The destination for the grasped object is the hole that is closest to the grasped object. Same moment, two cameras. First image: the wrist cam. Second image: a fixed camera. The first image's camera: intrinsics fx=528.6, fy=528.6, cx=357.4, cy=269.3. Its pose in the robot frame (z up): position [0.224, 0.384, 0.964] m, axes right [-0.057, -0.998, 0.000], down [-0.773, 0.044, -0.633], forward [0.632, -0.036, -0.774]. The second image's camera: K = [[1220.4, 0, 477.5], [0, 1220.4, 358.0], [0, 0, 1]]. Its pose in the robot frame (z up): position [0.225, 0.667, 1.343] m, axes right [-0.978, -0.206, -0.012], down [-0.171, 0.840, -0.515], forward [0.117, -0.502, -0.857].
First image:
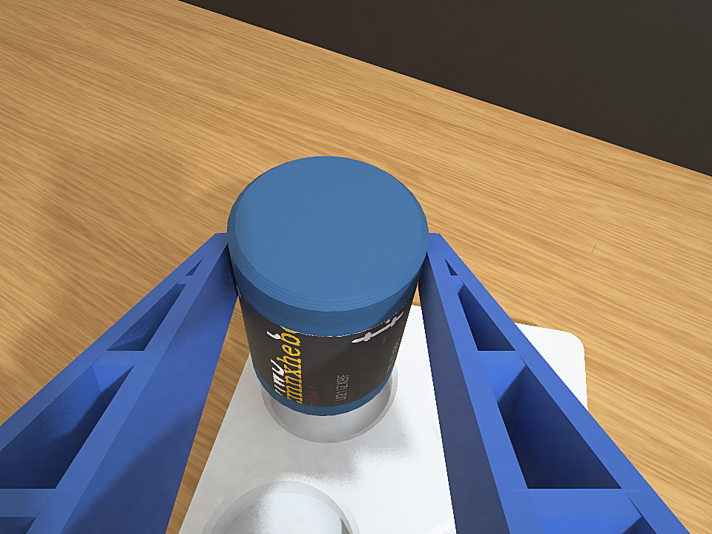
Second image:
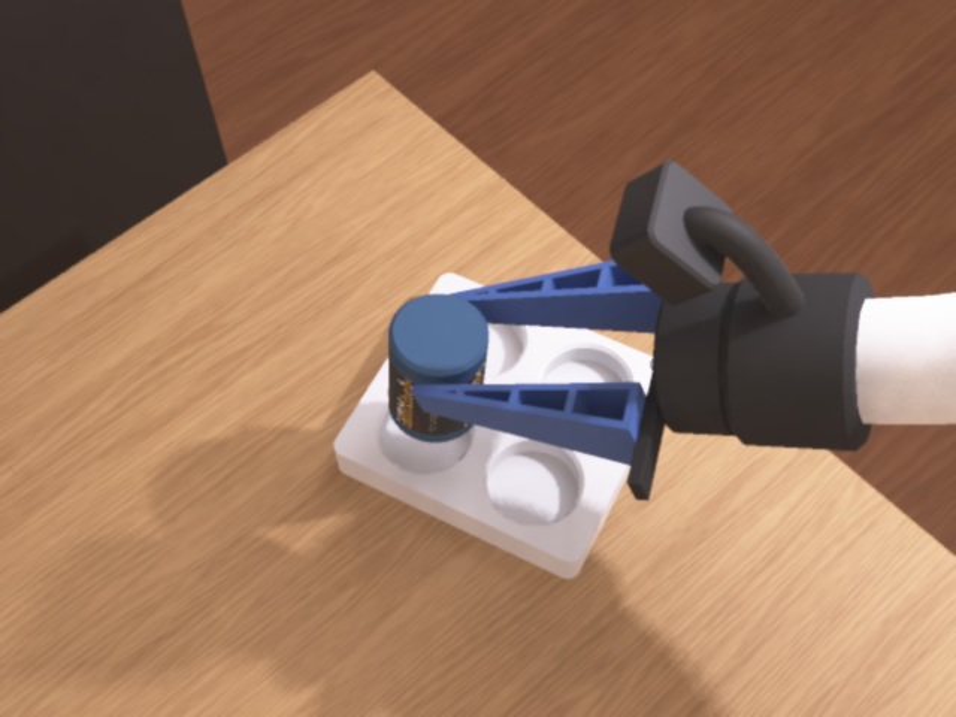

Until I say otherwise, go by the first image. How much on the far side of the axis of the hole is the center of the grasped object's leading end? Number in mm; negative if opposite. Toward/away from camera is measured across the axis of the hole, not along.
-6.2
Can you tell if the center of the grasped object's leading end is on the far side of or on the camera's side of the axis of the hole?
Camera's side
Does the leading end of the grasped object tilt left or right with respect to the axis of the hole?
Left
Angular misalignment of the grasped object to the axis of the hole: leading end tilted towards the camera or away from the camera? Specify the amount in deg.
Away, 4°
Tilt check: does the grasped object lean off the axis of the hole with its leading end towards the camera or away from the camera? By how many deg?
Away, 4°
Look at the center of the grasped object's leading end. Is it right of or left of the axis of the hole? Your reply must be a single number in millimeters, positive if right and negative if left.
-0.9
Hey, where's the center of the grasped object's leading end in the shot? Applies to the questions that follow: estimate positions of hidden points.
(324, 349)
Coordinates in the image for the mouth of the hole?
(329, 375)
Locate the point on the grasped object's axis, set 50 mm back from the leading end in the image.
(328, 253)
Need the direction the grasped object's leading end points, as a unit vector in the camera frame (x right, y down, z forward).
[-0.07, 0.58, 0.81]
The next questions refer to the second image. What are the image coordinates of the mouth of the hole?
(425, 429)
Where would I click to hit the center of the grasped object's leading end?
(434, 404)
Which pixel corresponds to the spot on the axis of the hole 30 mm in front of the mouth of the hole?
(422, 401)
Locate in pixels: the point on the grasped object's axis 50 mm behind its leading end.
(438, 347)
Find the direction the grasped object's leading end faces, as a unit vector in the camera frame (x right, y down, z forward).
[-0.06, 0.56, 0.83]
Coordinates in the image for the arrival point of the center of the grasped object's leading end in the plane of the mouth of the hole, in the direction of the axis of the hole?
(436, 432)
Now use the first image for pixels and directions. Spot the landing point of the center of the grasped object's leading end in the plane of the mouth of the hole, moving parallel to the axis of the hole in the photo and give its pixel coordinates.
(328, 391)
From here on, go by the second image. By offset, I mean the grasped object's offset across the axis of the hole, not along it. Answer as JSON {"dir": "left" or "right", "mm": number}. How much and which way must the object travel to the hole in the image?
{"dir": "left", "mm": 5.8}
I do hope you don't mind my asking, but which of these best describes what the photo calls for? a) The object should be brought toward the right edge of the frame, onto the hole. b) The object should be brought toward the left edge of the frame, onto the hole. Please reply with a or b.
b
